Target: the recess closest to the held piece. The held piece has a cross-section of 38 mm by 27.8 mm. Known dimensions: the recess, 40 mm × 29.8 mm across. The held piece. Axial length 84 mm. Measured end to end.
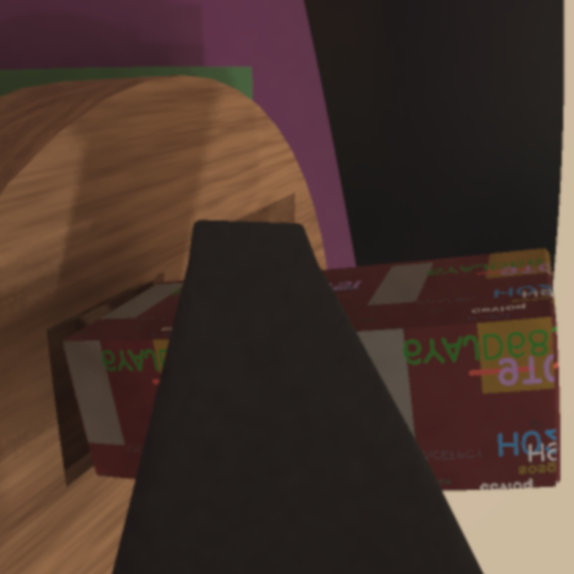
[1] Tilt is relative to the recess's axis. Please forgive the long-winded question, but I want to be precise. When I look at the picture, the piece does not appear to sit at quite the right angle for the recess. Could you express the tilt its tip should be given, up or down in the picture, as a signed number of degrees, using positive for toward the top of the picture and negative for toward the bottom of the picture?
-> +8.3°
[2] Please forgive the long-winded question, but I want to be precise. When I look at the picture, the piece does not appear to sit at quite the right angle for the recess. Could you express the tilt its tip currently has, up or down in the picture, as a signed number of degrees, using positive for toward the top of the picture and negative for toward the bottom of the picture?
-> -8.3°
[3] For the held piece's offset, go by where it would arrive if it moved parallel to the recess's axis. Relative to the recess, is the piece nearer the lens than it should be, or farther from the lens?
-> Nearer
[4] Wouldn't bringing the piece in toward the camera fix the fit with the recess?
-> No
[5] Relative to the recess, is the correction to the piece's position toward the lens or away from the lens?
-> Away from the lens
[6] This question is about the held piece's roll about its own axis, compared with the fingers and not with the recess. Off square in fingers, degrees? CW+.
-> +5.9°
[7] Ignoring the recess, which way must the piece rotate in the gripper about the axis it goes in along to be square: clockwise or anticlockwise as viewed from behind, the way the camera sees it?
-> anticlockwise
